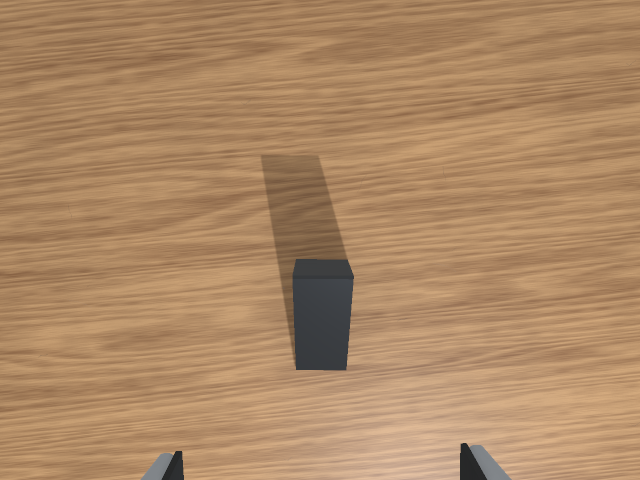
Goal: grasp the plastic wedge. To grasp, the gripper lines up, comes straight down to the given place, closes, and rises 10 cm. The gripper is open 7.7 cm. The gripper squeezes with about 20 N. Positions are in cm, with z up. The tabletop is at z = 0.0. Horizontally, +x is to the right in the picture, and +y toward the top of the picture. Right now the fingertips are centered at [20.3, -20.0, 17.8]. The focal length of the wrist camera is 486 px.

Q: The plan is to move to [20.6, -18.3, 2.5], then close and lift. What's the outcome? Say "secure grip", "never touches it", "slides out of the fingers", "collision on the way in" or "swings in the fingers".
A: secure grip

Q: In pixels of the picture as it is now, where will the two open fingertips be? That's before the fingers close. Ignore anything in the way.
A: [257, 288] and [388, 284]

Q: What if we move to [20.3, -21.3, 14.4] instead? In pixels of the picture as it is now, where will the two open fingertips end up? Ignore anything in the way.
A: [211, 450] and [430, 444]
